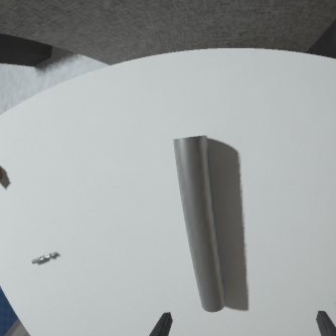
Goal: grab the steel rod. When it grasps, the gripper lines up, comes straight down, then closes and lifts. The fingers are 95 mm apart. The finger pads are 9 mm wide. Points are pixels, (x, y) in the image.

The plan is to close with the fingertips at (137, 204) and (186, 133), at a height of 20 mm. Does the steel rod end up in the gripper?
No.
